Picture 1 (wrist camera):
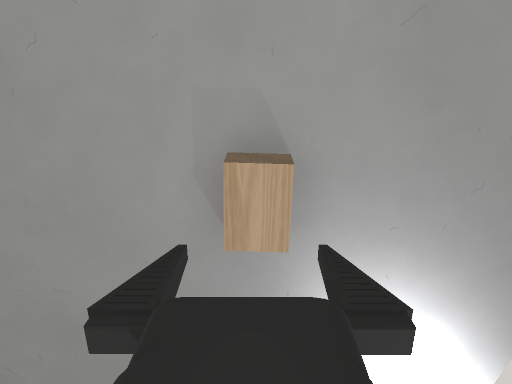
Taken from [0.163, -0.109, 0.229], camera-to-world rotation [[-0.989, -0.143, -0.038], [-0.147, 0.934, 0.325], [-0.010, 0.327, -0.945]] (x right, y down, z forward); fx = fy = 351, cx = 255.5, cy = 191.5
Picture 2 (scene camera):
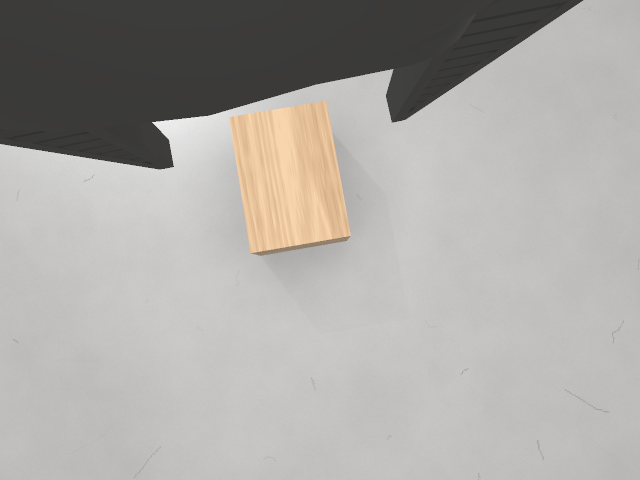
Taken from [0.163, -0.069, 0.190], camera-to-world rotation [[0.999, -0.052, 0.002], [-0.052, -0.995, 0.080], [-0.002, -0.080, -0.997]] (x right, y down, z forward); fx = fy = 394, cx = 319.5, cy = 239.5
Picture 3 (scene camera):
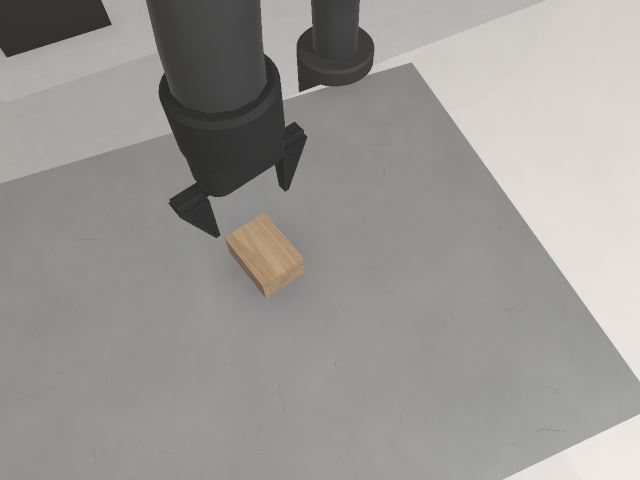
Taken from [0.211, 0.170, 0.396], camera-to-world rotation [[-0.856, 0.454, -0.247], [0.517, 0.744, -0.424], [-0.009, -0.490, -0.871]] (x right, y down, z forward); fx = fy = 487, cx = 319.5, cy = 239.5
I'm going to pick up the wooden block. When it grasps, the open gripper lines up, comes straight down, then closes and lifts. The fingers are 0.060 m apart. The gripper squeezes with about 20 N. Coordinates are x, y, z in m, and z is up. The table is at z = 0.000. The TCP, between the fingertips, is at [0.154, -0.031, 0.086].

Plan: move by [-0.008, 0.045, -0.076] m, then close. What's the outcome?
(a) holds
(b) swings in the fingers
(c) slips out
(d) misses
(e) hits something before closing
d
